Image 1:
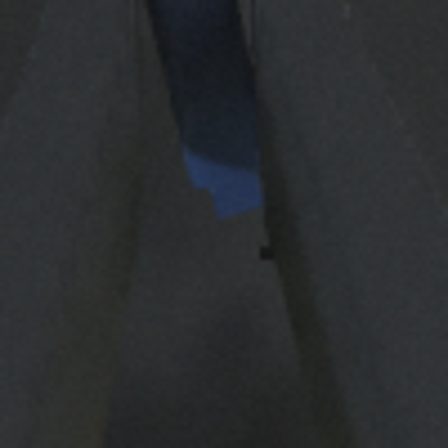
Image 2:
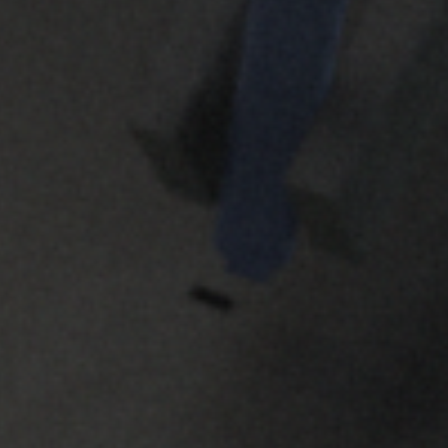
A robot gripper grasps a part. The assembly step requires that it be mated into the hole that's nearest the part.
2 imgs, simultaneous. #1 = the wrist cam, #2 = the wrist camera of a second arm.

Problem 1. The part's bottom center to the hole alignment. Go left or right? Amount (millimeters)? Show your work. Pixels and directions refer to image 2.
Bottom at (247, 273), hole at (211, 298)
Gap along the axis ≈ 6.9 mm
Pushed straight in, it lands at (250, 310)
Its miss has a component of 37.6 px right
Scale that way ≈ 10.6 px/mm
Offset = 37.6 / 10.6 = 3.5 mm
Answer: 3.5 mm left
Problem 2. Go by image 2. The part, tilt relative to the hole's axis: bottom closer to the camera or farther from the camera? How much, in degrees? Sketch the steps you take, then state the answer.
If it were straight, the part would be seen about 31° from end-on
It's seen about 28° from end-on
Its tail end leans 31 - 28 = 3° closer to the camera, so its bottom points farther from the camera
Answer: 3° farther
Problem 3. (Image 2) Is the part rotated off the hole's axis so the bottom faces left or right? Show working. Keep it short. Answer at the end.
Bottom at (247, 273)
30 mm back along its center line: (278, 108)
If it were straight, that would be at (235, 89)
The difference has a component of 41.3 px right
At about 12.01 px/mm, that's 41.3 / 12.01 = 3.4 mm
Its tail end leans asin(3.4 / 30) = 7° that way, so its bottom points left
Answer: Left
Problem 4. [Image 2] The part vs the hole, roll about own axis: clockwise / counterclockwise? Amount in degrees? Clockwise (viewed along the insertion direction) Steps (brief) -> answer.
Across its bottom, its midline runs from (226, 267) to (269, 279)
Matched to the hole, that would run from (227, 263) to (267, 282)
So it's rolled about 10° counterclockwise
Answer: 10° counterclockwise
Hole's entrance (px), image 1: (284, 251)
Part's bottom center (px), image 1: (239, 206)
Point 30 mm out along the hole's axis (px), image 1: (283, 20)
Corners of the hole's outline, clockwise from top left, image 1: (258, 245), (308, 242), (309, 258), (259, 261)
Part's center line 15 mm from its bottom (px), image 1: (213, 93)
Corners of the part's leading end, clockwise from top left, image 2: (228, 261), (271, 272), (267, 285), (224, 273)
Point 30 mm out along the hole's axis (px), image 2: (196, 122)
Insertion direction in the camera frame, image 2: [-0.01, 0.58, 0.82]
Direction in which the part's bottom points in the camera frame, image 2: [-0.13, 0.53, 0.84]
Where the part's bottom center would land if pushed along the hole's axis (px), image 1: (240, 257)
